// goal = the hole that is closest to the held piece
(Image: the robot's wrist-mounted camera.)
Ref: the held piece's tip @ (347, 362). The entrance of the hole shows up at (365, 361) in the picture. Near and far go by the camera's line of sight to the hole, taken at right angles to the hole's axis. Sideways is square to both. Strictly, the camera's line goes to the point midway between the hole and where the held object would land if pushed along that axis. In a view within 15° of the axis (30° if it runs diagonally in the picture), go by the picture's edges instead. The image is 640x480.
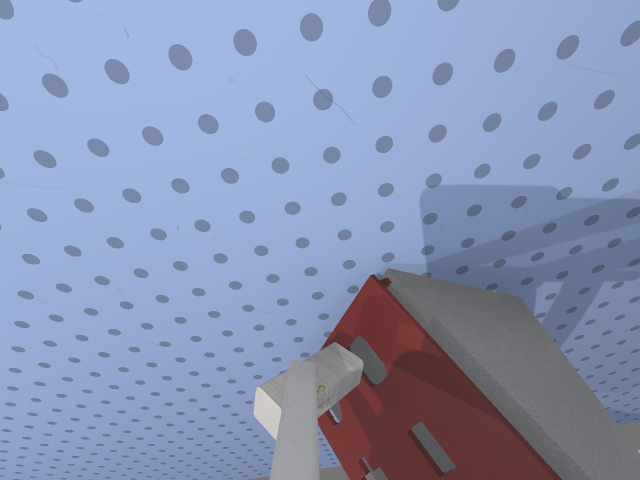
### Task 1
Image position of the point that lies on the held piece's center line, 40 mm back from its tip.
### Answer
(271, 414)
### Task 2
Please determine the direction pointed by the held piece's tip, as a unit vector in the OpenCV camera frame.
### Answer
[0.67, -0.11, 0.73]
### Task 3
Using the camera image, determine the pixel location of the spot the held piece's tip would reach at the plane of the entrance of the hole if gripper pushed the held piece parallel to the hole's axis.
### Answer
(367, 349)
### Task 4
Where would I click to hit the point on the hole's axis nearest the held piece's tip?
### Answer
(345, 374)
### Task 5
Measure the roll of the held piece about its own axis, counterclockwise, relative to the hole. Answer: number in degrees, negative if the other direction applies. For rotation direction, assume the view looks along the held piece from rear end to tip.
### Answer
24
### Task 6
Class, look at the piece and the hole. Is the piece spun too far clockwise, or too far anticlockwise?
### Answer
anticlockwise
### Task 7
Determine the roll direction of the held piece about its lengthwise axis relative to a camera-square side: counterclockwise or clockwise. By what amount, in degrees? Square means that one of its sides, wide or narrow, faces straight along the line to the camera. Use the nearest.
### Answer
counterclockwise, 34°
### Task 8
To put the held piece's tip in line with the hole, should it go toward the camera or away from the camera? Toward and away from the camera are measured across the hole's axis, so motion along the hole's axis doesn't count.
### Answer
away
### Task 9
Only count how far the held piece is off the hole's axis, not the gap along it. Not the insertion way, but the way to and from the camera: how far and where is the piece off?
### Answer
5 mm too close to the camera
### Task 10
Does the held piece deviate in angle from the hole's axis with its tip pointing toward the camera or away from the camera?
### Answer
away
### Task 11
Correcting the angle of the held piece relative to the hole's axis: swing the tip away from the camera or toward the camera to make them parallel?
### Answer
toward
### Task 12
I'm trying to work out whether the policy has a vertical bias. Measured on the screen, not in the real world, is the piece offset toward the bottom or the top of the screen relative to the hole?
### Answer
Top
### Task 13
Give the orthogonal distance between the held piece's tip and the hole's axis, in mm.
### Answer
6 mm
